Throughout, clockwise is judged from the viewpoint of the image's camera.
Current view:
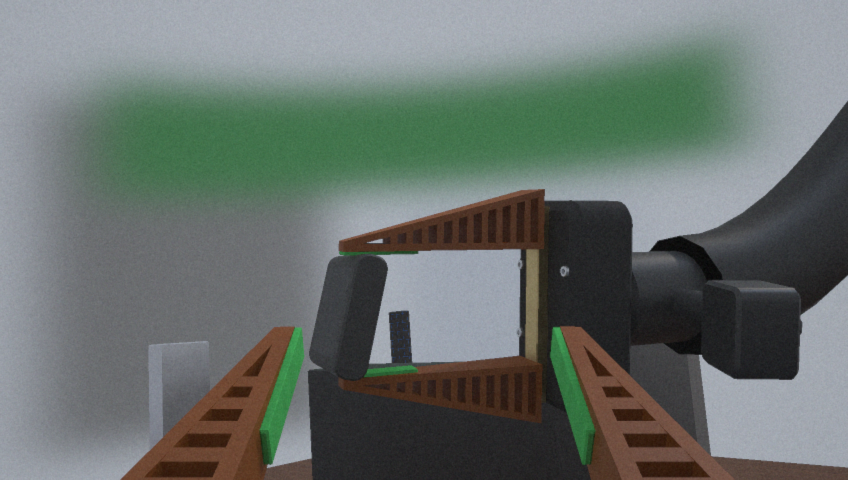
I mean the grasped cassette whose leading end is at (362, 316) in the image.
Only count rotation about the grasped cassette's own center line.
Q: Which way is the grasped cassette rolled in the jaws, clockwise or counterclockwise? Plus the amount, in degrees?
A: 14° clockwise
